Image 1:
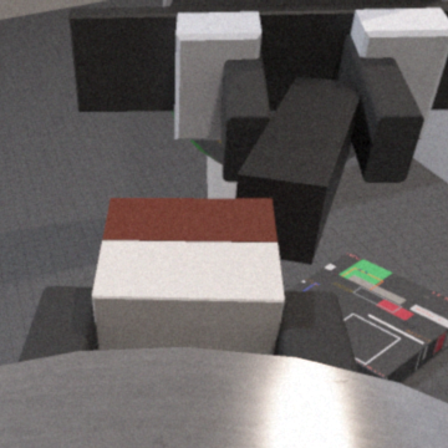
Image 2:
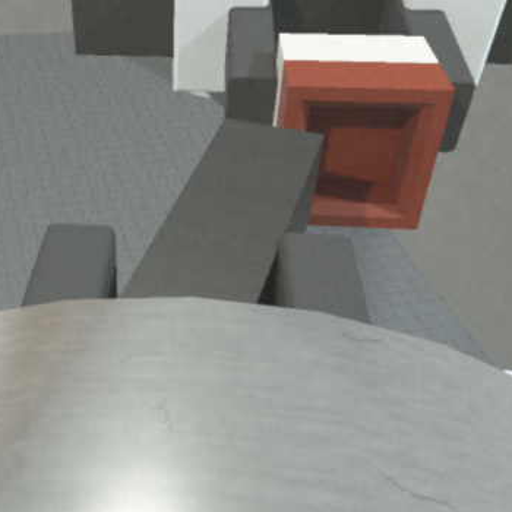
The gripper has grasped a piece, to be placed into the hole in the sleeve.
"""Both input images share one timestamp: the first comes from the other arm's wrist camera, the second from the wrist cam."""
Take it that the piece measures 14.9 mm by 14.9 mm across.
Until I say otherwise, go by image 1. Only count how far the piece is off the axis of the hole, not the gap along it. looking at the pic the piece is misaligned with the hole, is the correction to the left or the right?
to the left

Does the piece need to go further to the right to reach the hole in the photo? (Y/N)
N

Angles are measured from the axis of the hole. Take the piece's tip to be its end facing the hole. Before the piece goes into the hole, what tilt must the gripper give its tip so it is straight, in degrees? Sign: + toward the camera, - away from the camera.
-8°

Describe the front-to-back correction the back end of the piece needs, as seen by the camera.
Leaning toward the camera

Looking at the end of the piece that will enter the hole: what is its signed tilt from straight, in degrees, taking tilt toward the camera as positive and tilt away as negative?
8°

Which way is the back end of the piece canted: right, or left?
It's canted right.

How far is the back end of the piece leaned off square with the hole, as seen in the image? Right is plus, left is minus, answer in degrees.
16°

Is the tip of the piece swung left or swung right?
It's swung left.

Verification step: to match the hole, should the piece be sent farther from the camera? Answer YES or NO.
YES

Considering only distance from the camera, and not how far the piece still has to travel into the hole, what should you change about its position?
Move it farther from the camera
